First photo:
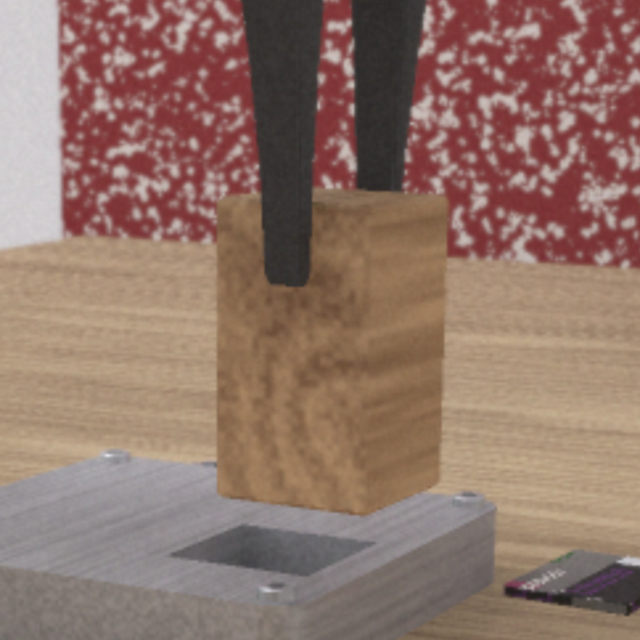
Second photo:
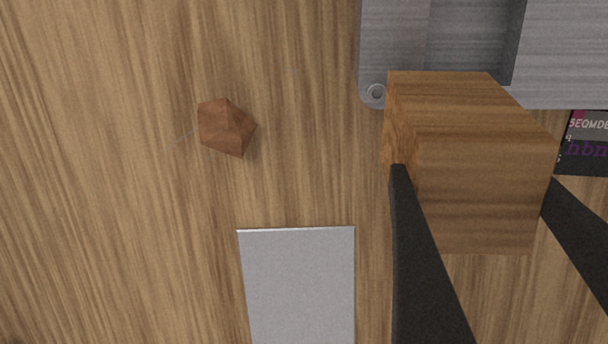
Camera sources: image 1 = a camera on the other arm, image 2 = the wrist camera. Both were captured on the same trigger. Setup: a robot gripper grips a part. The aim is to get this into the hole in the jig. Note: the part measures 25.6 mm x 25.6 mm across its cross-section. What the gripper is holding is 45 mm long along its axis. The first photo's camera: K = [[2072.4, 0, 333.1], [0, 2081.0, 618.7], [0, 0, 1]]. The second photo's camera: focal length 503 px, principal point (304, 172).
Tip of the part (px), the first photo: (330, 492)
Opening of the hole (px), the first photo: (273, 549)
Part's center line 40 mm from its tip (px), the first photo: (334, 230)
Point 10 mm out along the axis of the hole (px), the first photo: (273, 490)
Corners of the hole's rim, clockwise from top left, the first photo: (164, 556), (242, 524), (378, 542), (306, 576)
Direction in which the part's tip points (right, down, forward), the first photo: [-0.02, 0.96, 0.27]
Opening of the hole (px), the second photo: (472, 41)
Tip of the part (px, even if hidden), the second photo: (430, 116)
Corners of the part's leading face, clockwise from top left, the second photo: (390, 72), (482, 73), (467, 156), (382, 155)
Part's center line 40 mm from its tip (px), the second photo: (471, 190)
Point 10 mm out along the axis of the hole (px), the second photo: (483, 50)
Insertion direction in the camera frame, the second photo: [0.01, -0.48, 0.88]
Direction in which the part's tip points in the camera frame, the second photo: [0.01, -0.48, 0.88]
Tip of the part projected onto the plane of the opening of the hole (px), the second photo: (420, 98)
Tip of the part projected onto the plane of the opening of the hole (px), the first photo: (328, 579)
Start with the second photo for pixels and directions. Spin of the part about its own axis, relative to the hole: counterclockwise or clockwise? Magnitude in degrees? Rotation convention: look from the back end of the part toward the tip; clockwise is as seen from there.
Clockwise, 1°
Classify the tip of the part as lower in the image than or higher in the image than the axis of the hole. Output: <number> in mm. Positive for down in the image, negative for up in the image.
16.9
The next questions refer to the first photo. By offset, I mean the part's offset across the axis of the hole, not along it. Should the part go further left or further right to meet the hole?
left
